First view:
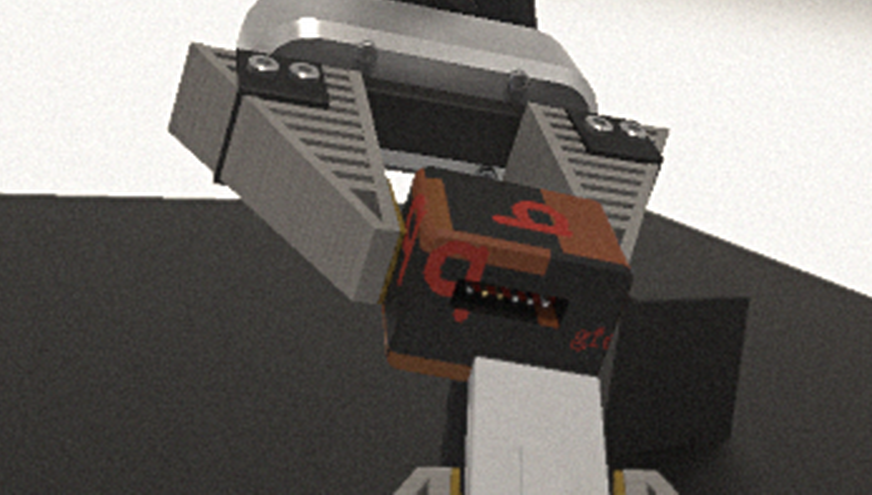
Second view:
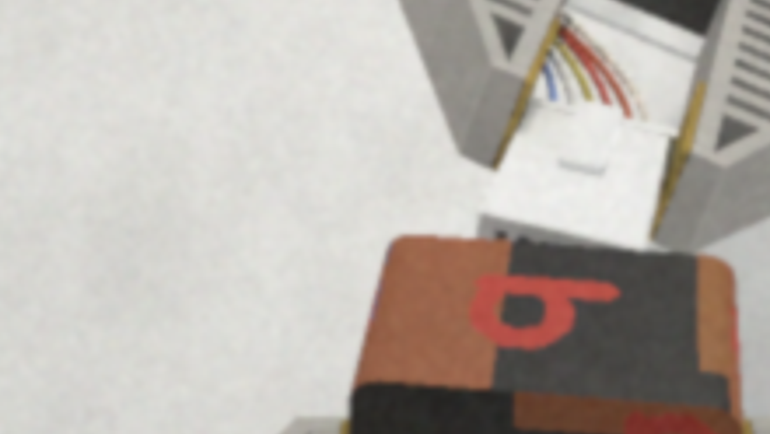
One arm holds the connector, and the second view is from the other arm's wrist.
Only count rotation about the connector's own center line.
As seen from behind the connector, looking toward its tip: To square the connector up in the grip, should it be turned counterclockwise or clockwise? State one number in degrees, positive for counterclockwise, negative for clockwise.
12.0
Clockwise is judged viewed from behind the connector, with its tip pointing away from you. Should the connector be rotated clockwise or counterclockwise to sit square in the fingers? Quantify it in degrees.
12.0 deg counterclockwise
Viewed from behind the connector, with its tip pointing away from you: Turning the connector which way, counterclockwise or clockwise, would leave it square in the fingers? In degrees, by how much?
12.0 deg counterclockwise
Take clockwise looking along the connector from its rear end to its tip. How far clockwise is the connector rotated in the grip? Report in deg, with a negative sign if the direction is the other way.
12.0
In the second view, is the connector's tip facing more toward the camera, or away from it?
Toward
